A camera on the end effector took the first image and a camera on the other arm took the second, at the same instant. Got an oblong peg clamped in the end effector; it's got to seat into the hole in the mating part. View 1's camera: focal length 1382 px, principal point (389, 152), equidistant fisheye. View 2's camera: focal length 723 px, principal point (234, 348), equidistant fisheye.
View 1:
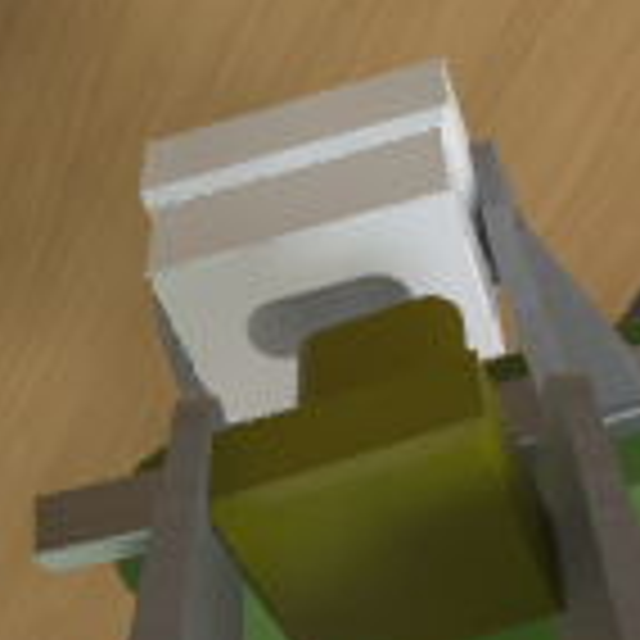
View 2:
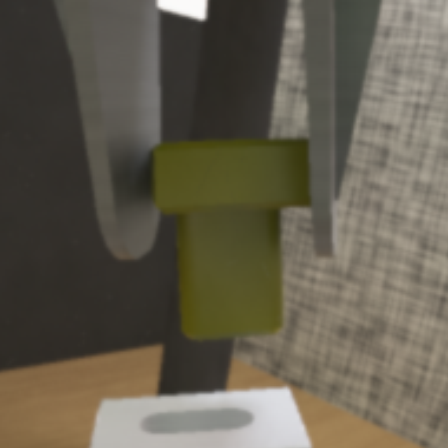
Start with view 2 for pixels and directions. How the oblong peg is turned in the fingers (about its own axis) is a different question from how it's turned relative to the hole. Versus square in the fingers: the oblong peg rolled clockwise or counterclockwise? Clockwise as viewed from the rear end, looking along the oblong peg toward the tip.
counterclockwise
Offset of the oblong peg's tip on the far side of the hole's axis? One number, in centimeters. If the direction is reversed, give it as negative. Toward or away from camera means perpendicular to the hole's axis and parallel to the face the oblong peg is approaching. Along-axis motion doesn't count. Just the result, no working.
0.60
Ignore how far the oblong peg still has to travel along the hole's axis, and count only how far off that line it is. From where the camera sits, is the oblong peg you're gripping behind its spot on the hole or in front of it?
Behind
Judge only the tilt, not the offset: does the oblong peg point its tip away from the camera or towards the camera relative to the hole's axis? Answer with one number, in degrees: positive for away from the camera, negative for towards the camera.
-2.8
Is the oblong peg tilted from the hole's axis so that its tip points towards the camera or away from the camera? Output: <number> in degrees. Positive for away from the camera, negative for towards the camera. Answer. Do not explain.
-2.8
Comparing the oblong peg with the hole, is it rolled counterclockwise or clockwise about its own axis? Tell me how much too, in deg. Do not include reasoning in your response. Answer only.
4.1° counterclockwise
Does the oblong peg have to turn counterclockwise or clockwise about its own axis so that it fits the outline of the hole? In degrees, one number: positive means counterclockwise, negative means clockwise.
-4.1
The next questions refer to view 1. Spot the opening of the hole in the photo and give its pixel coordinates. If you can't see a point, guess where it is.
(329, 318)
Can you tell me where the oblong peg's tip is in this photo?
(379, 333)
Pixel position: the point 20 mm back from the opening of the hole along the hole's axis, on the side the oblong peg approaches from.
(333, 461)
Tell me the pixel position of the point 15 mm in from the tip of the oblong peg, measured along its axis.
(386, 444)
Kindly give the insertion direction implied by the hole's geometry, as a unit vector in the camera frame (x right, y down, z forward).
[-0.05, -0.54, 0.84]
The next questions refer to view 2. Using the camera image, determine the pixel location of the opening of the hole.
(196, 420)
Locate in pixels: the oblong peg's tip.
(233, 334)
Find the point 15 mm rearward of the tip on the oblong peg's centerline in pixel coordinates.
(229, 236)
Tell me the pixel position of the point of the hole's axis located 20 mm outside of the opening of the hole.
(188, 290)
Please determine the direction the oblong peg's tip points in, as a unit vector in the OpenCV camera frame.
[0.04, 0.96, 0.28]
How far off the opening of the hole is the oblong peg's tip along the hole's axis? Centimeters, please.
1.13 cm
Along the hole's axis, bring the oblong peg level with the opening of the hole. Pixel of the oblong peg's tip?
(236, 402)
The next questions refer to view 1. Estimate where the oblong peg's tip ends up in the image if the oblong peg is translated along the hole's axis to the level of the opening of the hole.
(374, 257)
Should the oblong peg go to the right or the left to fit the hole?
It should go to the left.
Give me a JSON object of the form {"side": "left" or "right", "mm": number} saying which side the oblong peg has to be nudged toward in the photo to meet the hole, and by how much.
{"side": "left", "mm": 4.7}
